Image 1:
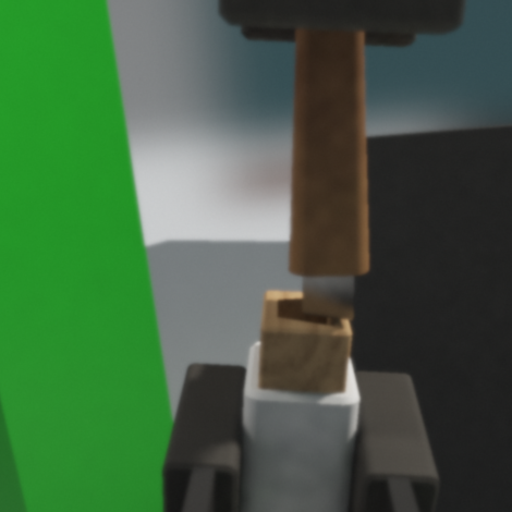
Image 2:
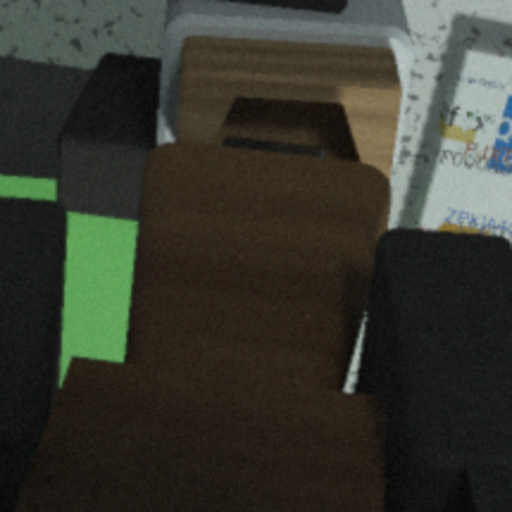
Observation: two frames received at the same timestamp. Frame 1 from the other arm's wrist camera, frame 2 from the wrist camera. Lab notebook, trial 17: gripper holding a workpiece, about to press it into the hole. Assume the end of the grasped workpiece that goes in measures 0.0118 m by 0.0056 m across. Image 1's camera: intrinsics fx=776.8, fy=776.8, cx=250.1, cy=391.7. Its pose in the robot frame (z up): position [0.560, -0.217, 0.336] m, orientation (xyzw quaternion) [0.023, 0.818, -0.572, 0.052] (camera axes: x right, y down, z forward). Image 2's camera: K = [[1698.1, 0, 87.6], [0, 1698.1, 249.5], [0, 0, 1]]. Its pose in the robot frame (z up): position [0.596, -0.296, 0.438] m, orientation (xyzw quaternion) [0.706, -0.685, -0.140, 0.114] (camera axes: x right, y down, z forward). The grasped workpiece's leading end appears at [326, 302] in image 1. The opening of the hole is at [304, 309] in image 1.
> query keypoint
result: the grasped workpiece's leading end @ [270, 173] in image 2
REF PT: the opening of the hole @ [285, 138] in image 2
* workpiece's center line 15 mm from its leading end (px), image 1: [327, 172]
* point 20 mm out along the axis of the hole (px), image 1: [316, 132]
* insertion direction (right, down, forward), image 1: [-0.04, 0.93, 0.37]
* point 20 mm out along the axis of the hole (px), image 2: [293, 269]
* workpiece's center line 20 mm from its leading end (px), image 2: [248, 287]
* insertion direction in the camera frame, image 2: [0.07, -0.49, 0.87]
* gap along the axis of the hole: 1.2 mm
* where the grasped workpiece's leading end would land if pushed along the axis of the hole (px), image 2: [269, 166]
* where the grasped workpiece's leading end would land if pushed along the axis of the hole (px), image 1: [325, 312]
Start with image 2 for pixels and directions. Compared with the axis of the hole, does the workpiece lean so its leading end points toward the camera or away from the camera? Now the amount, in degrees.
5° away
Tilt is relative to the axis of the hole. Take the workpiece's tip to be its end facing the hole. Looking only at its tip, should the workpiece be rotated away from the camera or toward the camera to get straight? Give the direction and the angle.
Toward the camera, 5°
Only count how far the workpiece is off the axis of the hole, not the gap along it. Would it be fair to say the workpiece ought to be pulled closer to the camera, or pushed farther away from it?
pulled
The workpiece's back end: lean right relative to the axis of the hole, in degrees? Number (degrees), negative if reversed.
-5
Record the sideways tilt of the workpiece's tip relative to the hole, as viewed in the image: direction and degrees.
Right, 5°
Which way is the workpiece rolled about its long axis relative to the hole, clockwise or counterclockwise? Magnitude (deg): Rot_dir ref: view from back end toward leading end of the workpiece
1° clockwise
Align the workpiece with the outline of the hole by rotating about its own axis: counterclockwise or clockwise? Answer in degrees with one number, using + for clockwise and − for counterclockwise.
-1
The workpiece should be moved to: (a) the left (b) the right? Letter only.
b
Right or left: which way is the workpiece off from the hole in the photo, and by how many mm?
Left, 1.3 mm
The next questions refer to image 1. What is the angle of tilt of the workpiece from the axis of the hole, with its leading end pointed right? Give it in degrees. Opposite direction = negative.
4
